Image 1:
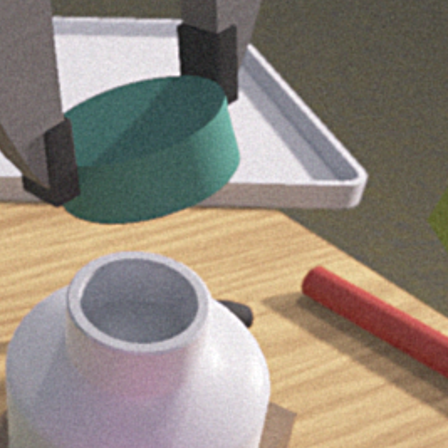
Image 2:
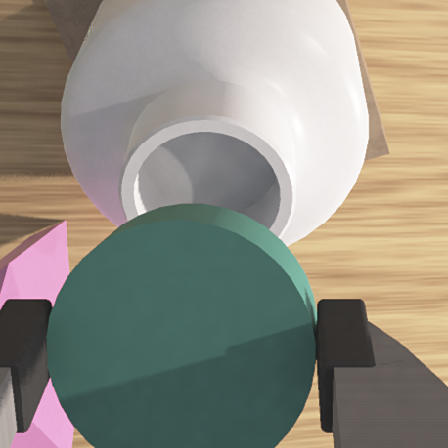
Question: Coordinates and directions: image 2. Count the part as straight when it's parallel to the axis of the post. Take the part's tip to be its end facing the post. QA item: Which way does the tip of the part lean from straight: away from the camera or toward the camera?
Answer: The tip leans 21° away from the camera.
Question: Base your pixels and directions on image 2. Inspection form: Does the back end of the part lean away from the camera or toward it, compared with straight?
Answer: The back end leans 21° toward the camera.
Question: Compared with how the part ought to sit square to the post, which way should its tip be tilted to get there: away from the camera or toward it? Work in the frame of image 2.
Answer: Toward it
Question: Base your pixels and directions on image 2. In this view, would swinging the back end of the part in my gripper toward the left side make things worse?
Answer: Yes
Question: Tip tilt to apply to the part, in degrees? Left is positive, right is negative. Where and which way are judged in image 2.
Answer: +6°
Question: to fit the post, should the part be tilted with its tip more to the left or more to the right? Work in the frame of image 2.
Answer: left
